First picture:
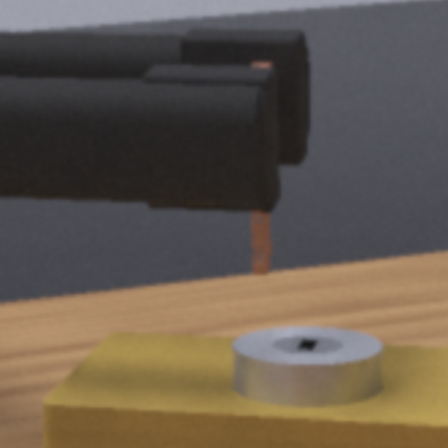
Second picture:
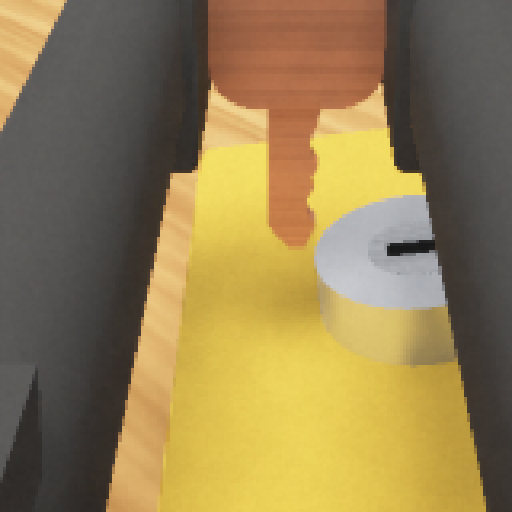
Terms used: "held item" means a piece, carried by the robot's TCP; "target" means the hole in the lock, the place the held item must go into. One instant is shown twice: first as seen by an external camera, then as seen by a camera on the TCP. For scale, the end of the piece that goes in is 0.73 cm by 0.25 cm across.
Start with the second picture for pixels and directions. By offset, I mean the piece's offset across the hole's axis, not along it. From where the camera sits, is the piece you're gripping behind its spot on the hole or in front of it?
In front
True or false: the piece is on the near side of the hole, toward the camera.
True
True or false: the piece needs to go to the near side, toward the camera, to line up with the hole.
False
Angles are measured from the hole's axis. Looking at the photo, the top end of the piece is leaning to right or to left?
right
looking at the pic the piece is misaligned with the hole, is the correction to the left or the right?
to the right
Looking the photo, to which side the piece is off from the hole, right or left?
Left
